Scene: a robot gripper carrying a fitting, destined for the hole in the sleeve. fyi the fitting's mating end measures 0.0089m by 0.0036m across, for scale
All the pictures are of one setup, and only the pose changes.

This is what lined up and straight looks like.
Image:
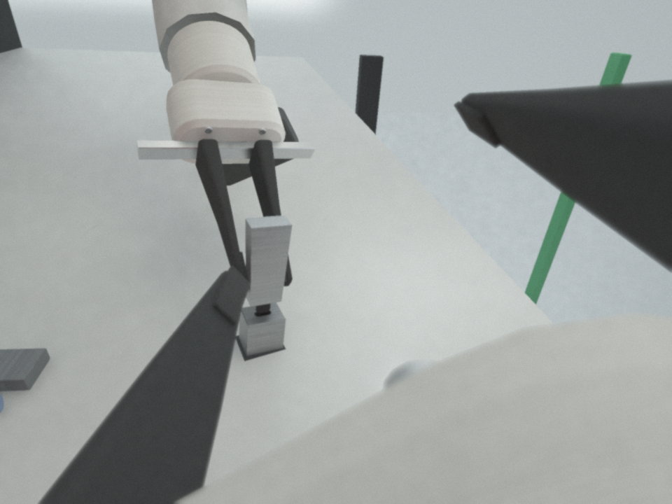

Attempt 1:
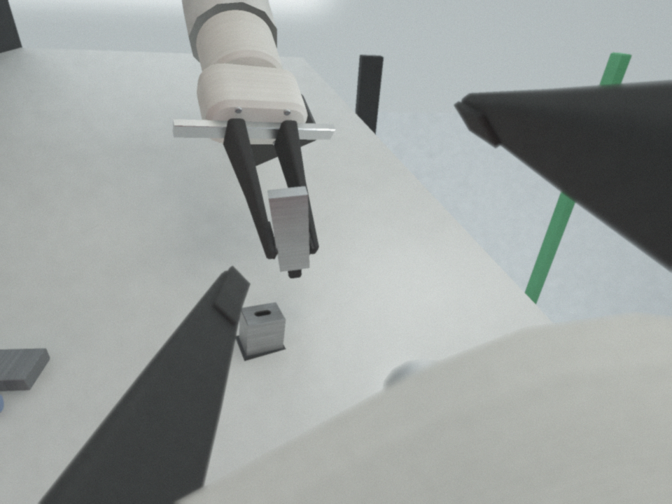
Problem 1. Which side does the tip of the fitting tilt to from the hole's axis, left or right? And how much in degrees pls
Right, 9 degrees

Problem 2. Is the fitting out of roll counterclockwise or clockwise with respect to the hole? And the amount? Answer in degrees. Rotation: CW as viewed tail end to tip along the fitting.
Clockwise, 15 degrees

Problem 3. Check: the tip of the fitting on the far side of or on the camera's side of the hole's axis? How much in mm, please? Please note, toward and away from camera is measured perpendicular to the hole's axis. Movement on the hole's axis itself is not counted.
Far side, 26 mm
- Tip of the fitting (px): [295, 276]
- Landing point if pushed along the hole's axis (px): [293, 290]
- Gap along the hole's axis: 11 mm

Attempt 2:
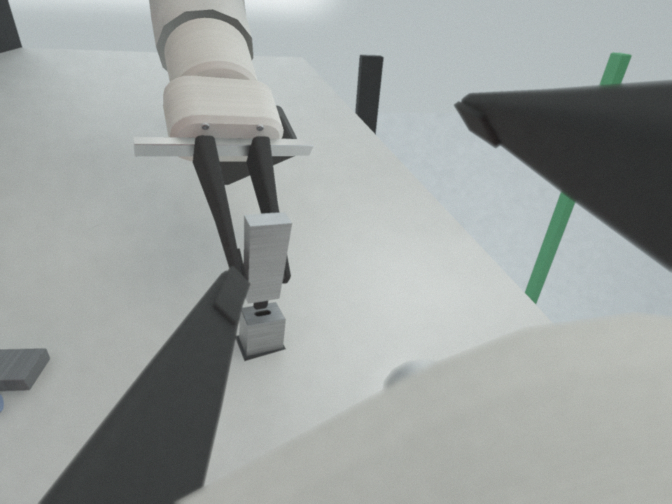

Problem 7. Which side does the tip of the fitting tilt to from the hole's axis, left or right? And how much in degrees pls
Left, 1 degree

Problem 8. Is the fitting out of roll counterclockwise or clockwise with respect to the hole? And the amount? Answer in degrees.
0 degrees

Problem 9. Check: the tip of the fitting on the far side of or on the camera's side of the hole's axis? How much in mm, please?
Camera's side, 2 mm
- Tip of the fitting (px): [260, 307]
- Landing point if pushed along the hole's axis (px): [259, 314]
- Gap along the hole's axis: 5 mm
